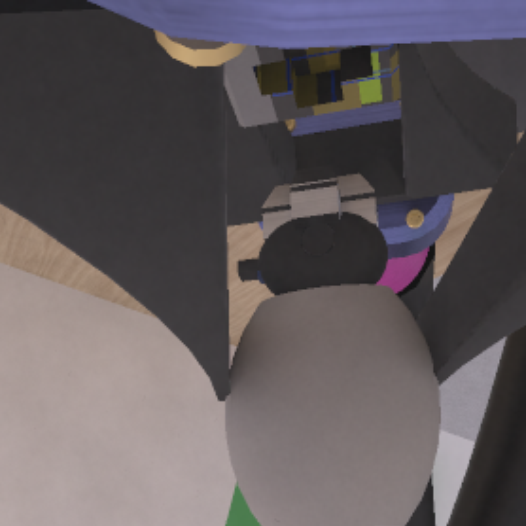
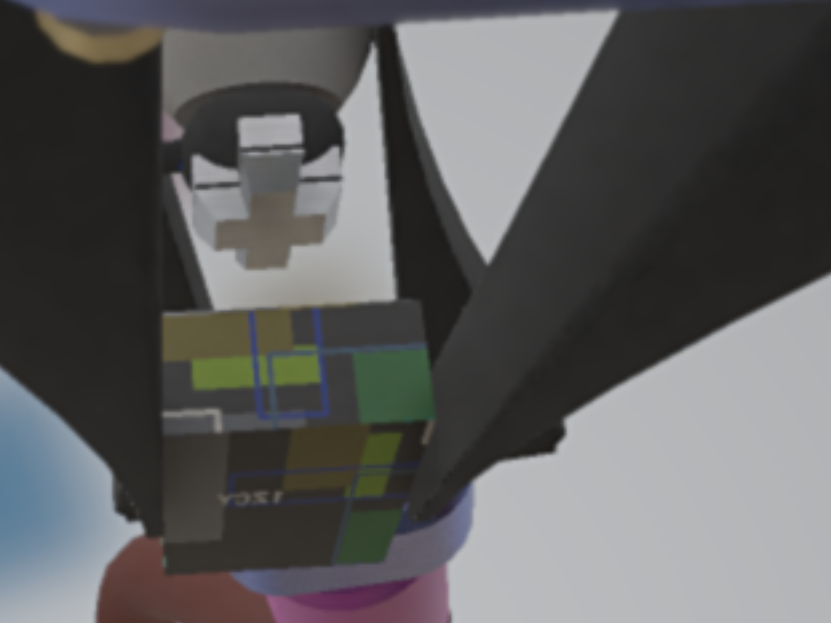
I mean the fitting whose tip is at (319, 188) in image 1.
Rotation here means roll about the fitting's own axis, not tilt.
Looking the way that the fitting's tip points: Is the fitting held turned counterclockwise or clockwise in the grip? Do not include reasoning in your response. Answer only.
Counterclockwise
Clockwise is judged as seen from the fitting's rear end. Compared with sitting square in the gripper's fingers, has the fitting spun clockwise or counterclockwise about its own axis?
Counterclockwise
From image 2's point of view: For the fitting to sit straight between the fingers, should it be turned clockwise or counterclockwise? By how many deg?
12 degrees counterclockwise
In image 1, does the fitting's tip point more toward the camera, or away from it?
Away
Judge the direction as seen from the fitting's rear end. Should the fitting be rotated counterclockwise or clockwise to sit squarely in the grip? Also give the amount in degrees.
12 degrees clockwise
